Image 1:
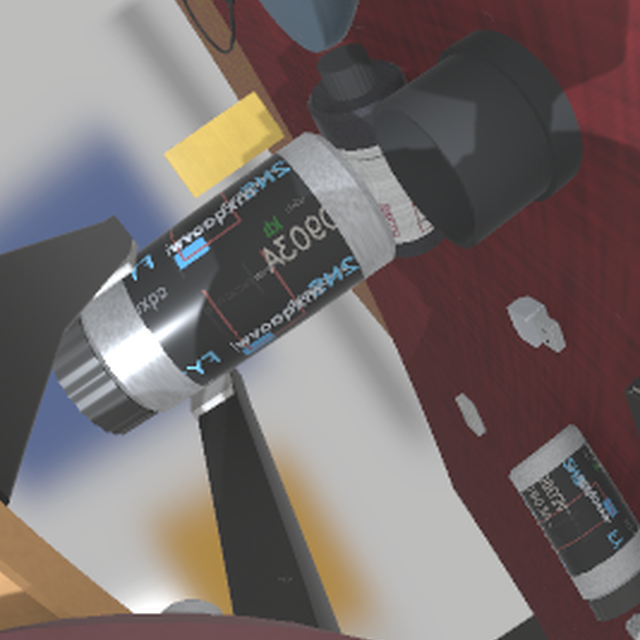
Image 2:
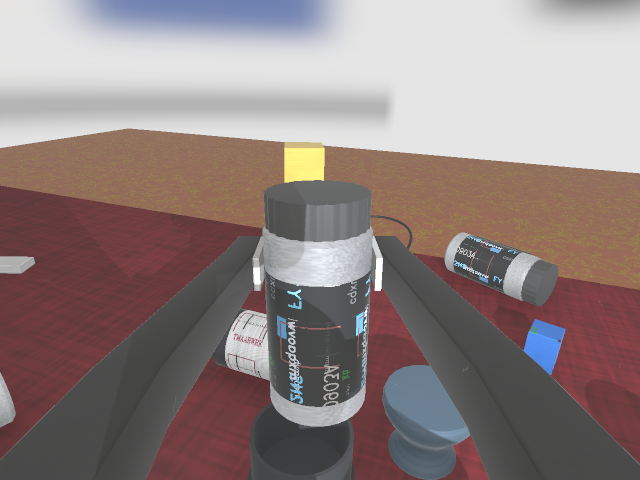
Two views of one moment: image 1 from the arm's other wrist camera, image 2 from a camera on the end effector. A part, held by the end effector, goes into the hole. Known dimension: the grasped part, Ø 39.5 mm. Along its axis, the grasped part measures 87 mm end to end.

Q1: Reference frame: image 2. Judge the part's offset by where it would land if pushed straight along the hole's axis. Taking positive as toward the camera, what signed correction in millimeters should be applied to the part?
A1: +3 mm
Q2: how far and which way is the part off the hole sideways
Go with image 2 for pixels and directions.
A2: 6 mm right
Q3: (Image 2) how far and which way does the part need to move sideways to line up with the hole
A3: 6 mm left
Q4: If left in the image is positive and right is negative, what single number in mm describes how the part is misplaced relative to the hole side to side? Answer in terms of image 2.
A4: -6 mm
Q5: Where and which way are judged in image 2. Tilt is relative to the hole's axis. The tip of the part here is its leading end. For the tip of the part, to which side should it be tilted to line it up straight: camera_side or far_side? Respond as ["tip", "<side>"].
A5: ["tip", "far_side"]
